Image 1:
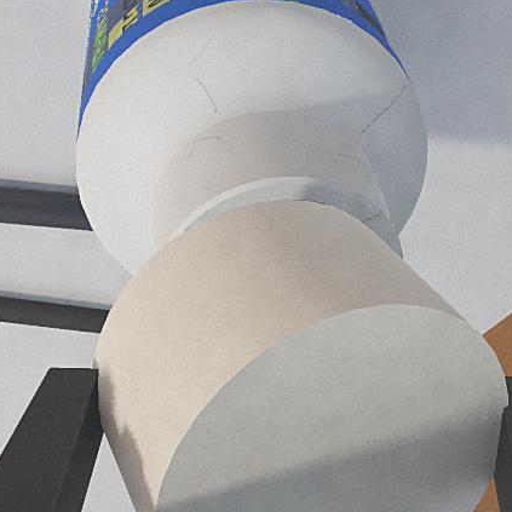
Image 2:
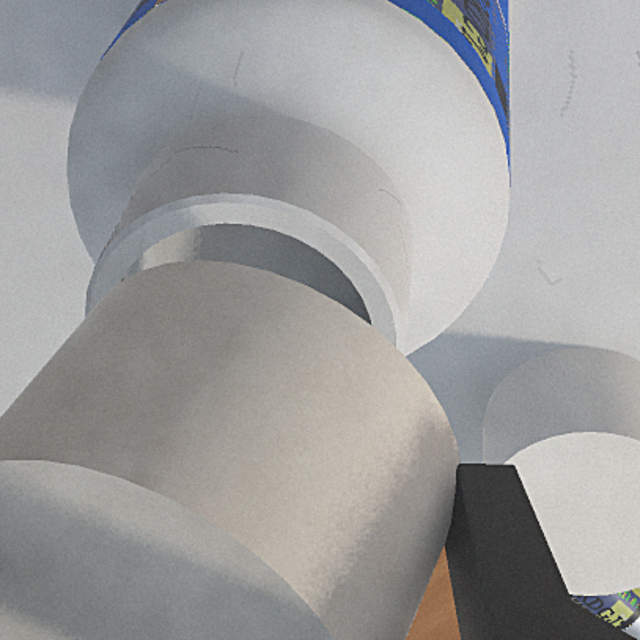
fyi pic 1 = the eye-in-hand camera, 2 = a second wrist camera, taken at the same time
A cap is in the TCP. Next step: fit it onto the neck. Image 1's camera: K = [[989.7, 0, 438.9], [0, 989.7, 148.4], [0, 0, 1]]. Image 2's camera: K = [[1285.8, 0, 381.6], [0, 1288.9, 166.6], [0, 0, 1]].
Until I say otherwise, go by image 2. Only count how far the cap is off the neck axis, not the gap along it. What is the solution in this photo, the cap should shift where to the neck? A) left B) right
A

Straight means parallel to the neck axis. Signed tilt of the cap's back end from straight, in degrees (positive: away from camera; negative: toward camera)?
+9.5°

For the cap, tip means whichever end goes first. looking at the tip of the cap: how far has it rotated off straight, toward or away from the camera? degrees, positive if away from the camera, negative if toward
-9.5°

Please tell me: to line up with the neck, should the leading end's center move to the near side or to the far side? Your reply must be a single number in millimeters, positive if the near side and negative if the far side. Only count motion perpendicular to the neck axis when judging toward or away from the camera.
0.0

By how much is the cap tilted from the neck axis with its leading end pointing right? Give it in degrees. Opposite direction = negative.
13.5
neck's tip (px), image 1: (283, 285)
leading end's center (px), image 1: (258, 346)
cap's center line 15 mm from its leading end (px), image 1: (305, 414)
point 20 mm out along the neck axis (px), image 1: (302, 384)
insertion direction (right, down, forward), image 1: [-0.25, -0.50, 0.83]
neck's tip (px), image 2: (242, 337)
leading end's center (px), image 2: (265, 428)
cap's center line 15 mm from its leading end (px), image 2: (195, 542)
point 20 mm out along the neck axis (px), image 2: (204, 462)
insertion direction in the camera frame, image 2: [0.08, -0.47, 0.88]
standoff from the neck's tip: 13.2 mm
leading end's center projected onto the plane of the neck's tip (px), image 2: (284, 349)
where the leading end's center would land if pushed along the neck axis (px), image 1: (249, 283)

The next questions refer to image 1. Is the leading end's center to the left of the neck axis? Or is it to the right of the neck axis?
left

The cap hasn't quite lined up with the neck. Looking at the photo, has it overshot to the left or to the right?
It has overshot to the left.
